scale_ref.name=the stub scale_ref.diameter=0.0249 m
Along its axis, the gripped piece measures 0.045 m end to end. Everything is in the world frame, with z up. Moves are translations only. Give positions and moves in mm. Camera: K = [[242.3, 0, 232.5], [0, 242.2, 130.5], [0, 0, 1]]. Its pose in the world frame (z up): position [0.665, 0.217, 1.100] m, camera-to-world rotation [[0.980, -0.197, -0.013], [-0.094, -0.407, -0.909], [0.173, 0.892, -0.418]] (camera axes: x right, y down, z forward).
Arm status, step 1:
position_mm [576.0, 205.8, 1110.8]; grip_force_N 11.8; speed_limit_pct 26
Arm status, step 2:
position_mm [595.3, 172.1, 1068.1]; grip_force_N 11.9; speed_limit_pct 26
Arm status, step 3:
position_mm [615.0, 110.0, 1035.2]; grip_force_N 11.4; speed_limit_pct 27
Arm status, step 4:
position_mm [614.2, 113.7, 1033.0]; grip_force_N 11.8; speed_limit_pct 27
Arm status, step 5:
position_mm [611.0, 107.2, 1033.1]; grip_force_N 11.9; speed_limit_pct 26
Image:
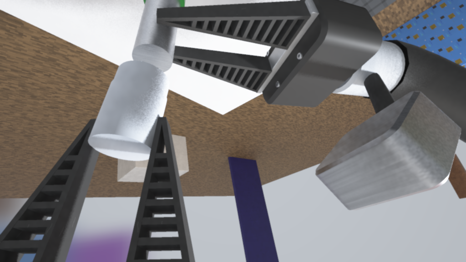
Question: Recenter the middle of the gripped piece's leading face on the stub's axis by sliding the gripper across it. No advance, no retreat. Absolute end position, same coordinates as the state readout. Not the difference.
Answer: [610.9, 102.5, 1033.5]
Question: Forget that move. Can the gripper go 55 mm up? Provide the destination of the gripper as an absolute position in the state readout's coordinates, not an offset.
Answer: [611.0, 107.2, 1088.1]
